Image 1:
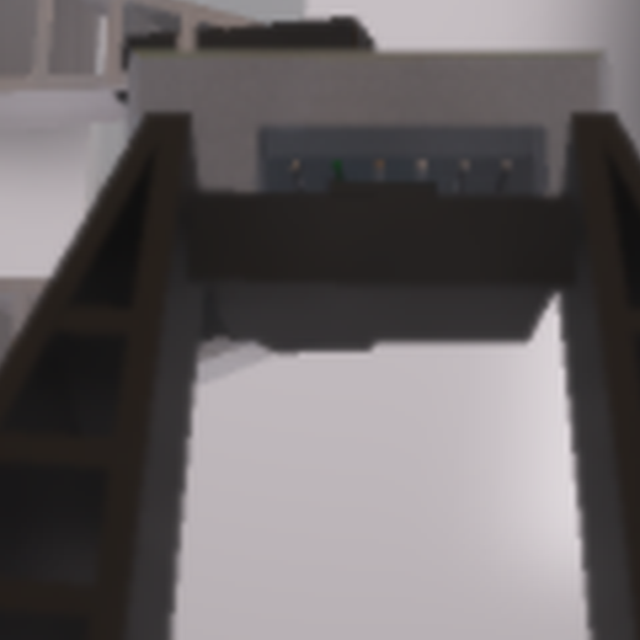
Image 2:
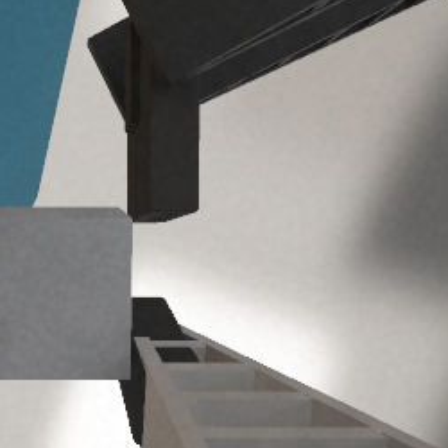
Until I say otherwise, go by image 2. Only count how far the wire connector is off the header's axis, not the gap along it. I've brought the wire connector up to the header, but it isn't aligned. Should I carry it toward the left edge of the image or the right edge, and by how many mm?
The left edge, 15 mm
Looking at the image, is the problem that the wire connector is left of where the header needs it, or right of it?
It's right of it.
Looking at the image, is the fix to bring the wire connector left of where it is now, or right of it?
The fix is to bring it left.
